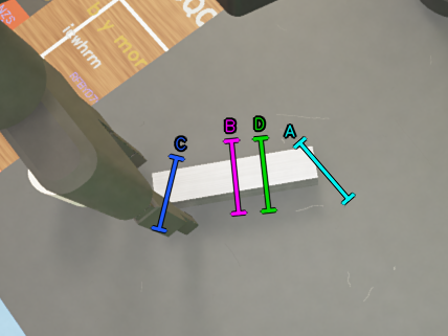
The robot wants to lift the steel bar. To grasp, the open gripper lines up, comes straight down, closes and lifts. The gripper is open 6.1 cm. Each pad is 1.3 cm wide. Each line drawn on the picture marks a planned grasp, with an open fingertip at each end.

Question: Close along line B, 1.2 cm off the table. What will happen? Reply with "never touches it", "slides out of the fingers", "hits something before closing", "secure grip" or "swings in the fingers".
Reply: secure grip
